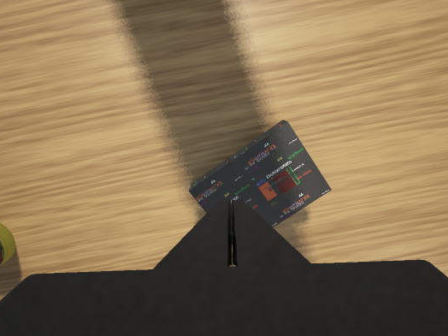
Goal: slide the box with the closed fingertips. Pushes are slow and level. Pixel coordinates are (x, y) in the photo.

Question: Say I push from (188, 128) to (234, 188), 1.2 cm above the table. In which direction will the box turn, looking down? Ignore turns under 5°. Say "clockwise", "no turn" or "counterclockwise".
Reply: counterclockwise
